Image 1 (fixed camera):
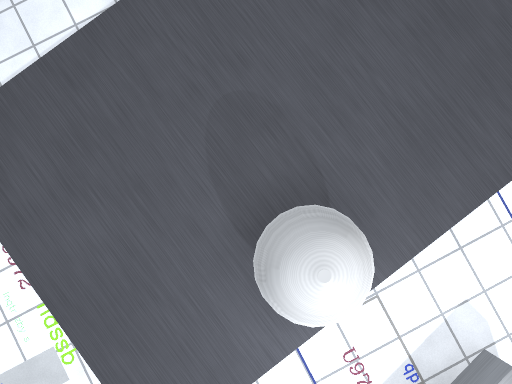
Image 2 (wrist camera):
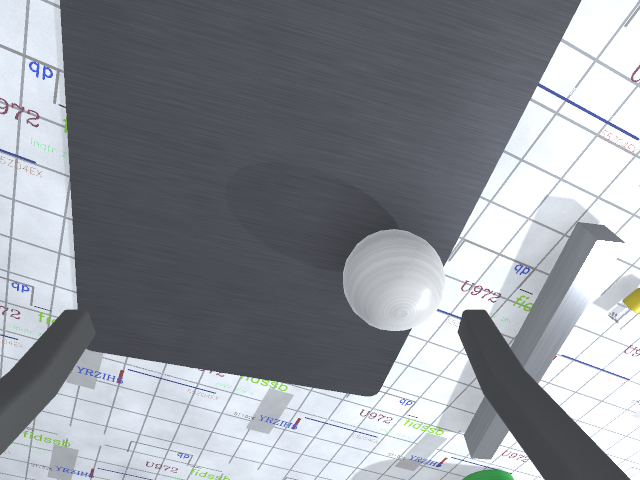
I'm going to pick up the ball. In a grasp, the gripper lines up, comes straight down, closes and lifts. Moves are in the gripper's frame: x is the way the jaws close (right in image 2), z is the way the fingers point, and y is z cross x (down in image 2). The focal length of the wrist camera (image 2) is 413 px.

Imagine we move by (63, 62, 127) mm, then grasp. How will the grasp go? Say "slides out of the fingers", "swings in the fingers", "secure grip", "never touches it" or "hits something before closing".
slides out of the fingers

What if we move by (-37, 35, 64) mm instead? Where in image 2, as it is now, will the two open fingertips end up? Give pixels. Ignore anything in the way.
(96, 281) and (319, 281)

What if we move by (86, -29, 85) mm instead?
(378, 124) and (618, 125)

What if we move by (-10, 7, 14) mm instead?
(86, 308) and (409, 308)

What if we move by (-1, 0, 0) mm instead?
(87, 322) and (455, 322)

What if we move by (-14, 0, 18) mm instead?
(73, 282) and (398, 282)

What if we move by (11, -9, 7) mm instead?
(133, 279) and (497, 279)

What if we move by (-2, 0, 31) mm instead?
(127, 257) and (425, 258)
